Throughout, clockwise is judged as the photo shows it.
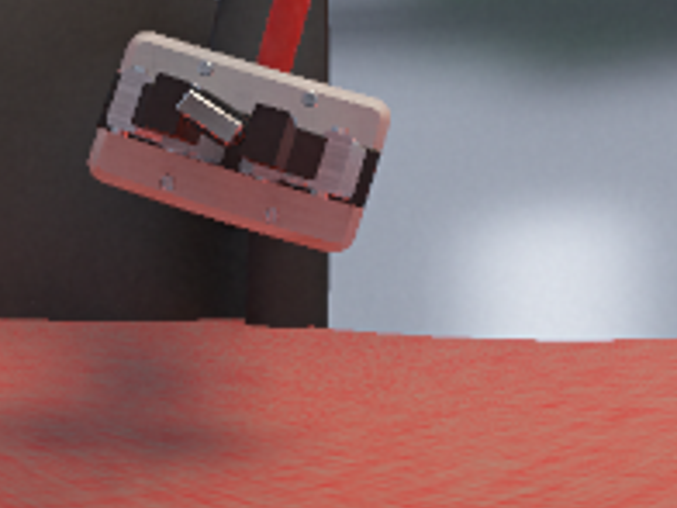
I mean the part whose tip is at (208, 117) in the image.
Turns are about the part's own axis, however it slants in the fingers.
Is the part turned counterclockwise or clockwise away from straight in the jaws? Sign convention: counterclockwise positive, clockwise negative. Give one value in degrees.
-17.3
